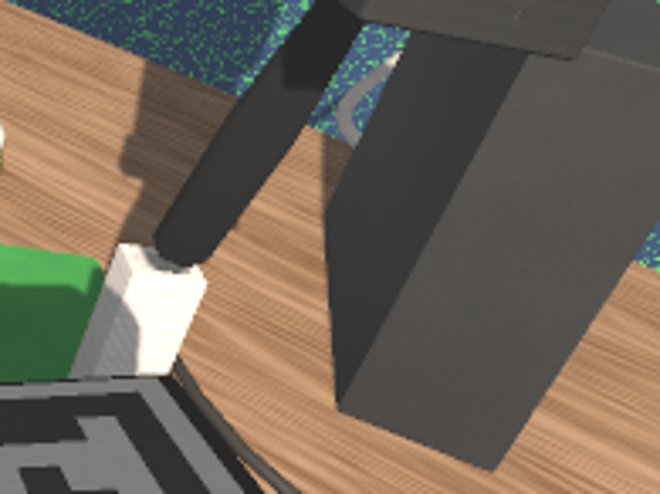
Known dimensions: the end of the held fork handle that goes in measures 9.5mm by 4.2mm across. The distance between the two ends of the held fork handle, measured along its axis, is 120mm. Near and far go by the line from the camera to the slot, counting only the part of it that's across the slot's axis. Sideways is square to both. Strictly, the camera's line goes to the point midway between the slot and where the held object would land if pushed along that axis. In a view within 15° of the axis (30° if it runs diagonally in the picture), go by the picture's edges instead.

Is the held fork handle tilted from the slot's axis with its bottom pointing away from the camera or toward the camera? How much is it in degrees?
away, 25°
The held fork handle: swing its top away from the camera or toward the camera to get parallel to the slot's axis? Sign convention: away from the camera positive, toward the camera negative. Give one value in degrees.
25
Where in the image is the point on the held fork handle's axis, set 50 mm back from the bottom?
[287, 88]
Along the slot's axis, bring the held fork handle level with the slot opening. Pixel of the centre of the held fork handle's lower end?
[157, 296]
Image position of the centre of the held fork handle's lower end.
[173, 257]
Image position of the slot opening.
[162, 263]
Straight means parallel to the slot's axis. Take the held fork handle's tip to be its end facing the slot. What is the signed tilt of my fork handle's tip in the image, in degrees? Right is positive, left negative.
-6°
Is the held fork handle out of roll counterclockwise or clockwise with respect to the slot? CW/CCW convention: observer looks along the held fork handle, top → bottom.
clockwise
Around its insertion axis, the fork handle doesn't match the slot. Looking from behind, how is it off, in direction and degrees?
Clockwise by 26°
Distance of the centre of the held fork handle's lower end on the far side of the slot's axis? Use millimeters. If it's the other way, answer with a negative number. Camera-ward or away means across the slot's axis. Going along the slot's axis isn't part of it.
-11
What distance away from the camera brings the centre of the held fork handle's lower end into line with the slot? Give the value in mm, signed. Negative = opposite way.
11
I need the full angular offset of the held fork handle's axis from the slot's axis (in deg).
26°
